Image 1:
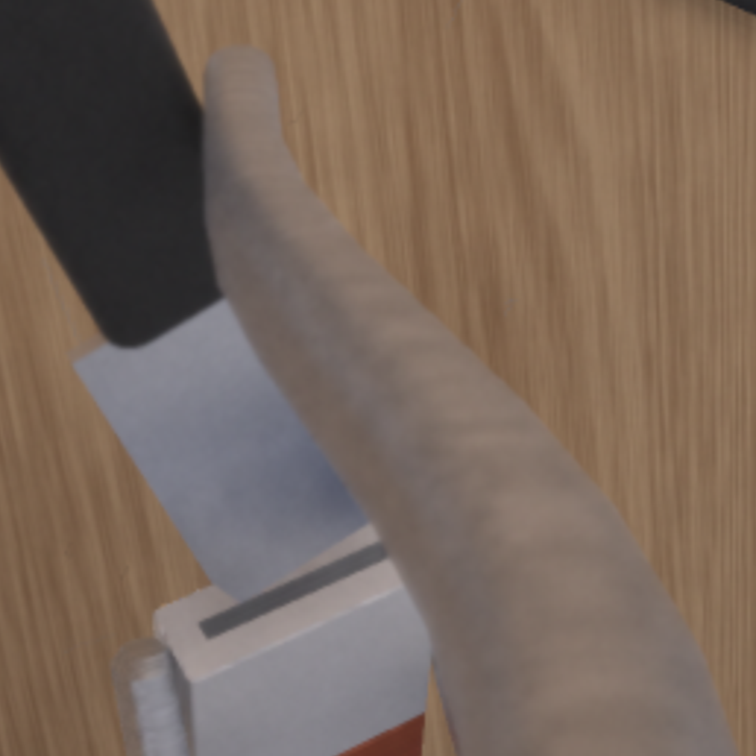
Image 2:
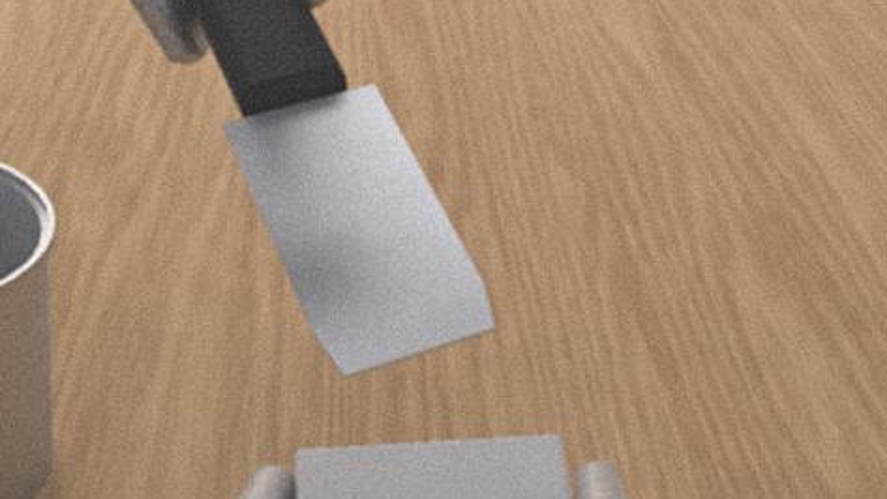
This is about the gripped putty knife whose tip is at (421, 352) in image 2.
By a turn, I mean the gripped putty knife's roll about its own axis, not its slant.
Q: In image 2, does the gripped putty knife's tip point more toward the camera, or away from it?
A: toward

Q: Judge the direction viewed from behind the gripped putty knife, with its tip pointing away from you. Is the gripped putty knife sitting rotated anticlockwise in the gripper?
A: yes
